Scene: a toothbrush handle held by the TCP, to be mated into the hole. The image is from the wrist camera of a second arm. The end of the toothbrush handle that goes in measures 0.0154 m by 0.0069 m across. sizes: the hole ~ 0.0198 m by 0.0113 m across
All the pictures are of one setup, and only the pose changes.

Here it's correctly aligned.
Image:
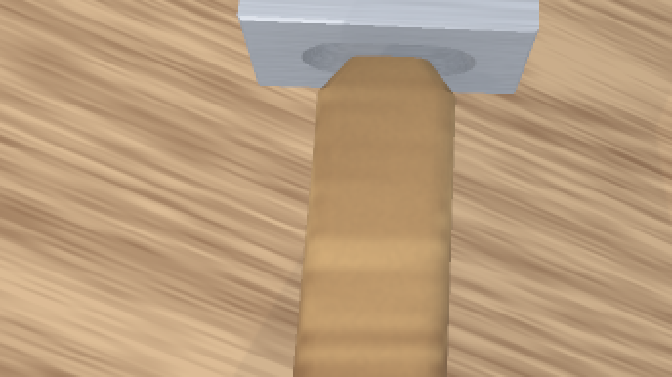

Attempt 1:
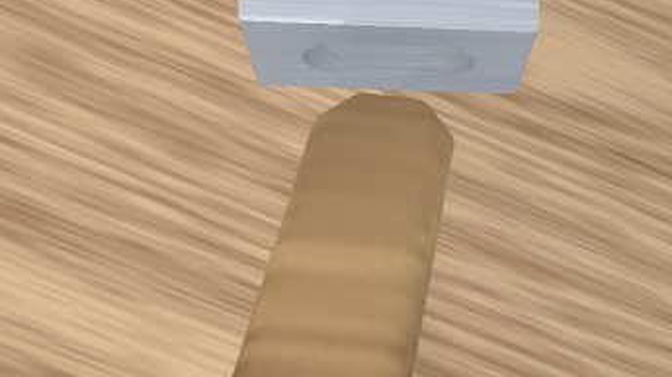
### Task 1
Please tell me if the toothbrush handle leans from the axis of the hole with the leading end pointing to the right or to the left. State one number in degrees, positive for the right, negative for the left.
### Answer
+8
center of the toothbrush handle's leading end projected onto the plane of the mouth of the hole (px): [393, 54]

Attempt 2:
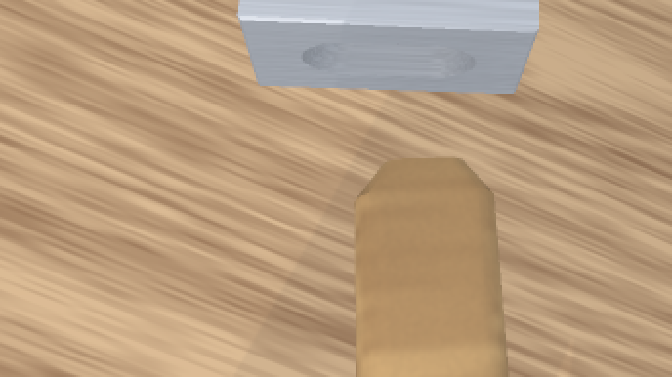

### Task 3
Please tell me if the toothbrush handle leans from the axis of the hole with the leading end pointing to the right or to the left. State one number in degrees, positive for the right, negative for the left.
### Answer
-5
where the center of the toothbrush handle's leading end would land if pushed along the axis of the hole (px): [427, 67]

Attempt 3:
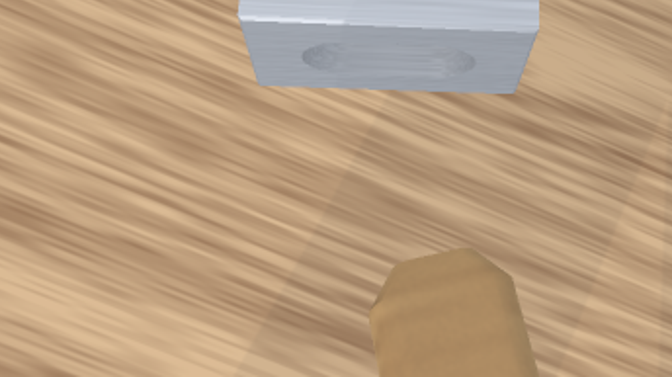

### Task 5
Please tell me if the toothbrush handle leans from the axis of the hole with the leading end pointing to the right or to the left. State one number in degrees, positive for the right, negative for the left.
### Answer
-14
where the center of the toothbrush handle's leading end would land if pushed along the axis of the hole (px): [441, 64]

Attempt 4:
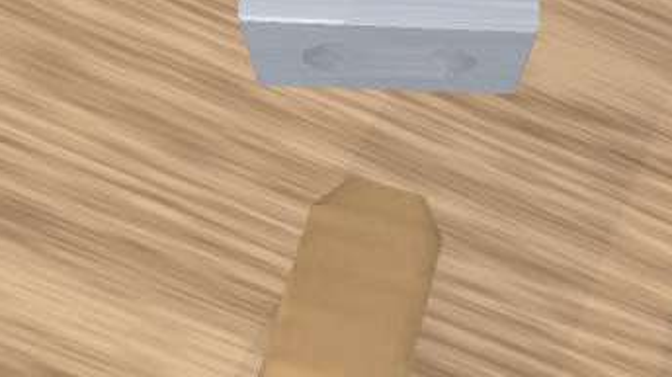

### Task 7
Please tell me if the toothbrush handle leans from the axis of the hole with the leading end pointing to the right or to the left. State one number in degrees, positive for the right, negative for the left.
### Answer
+12
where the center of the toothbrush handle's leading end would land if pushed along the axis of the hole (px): [393, 77]

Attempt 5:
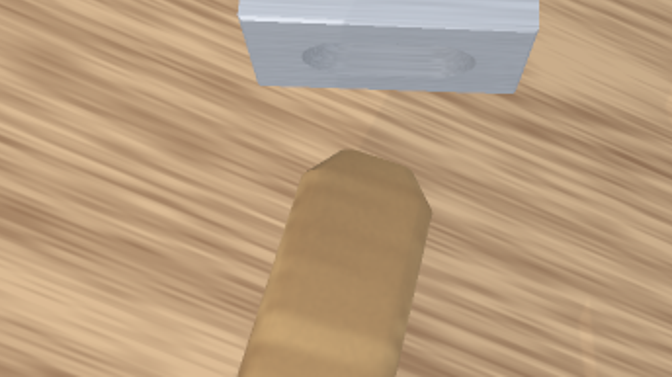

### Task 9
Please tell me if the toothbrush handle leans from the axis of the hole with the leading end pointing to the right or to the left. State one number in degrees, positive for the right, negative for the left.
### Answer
+10
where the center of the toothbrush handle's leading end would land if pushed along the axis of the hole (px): [380, 77]

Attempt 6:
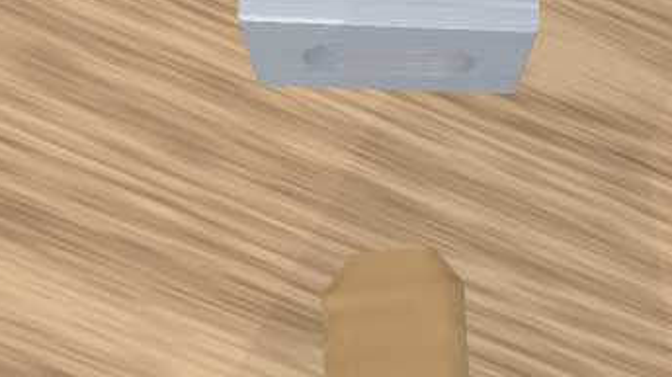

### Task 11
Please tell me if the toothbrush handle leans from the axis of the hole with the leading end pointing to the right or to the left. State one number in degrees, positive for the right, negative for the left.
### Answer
-5
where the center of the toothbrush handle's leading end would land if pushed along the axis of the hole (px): [402, 77]

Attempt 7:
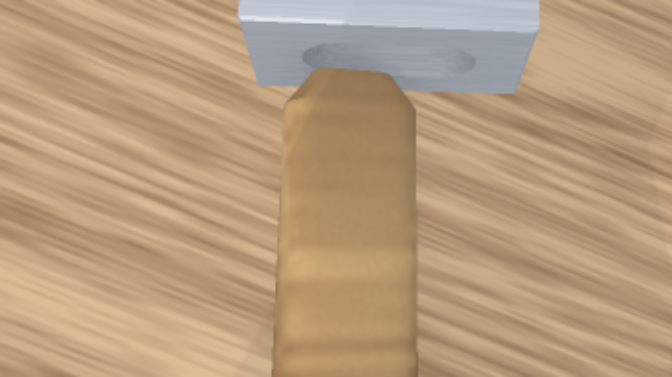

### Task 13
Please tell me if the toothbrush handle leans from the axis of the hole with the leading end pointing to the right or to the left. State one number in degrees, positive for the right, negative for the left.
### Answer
-3
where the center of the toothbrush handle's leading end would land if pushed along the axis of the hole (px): [351, 71]
